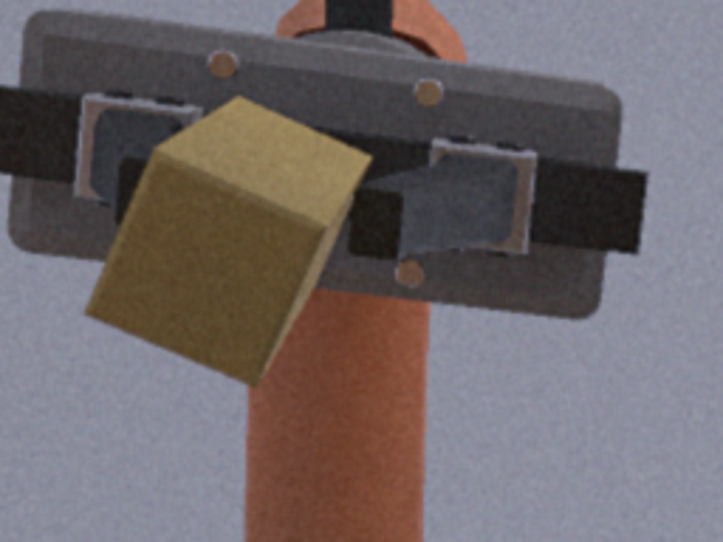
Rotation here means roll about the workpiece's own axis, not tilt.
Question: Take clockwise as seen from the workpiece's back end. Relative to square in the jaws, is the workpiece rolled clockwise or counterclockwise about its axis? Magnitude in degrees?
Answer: 18° counterclockwise
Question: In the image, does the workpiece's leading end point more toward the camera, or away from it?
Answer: Toward
